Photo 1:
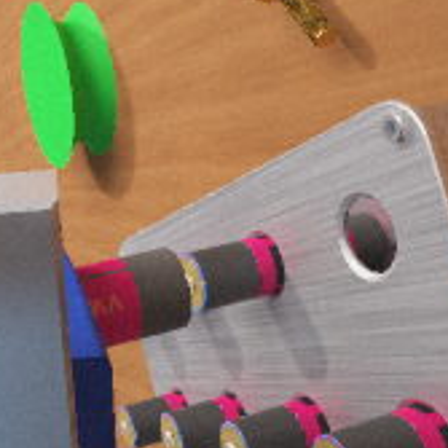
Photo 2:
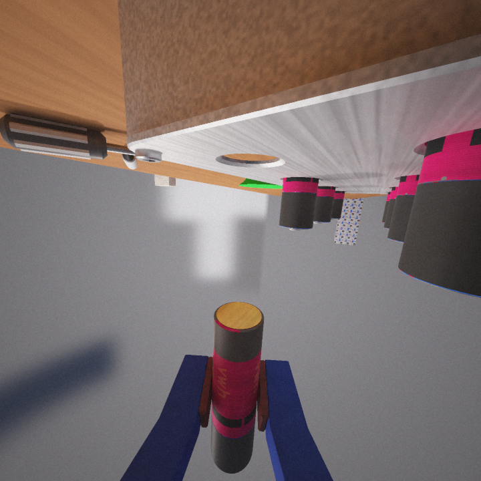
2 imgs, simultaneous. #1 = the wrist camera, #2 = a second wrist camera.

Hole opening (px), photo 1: [365, 236]
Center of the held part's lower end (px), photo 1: [174, 287]
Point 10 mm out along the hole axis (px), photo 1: [320, 247]
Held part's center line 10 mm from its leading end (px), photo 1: [120, 300]
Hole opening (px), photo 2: [250, 161]
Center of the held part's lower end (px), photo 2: [239, 314]
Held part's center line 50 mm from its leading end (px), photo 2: [231, 445]
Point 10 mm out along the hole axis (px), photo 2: [247, 202]
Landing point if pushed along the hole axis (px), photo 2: [247, 160]
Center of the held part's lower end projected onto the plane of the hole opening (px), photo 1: [373, 238]

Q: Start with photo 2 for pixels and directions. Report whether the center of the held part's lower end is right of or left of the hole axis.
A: Left

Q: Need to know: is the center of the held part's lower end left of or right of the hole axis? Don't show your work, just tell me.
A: Left

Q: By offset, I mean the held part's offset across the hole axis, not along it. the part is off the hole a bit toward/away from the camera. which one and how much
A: toward, 2.1 mm

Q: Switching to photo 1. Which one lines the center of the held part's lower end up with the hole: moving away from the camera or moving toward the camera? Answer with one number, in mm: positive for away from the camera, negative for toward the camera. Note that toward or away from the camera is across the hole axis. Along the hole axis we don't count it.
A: 2.1

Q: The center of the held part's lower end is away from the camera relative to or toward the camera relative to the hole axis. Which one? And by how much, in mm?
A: Toward, 2.1 mm
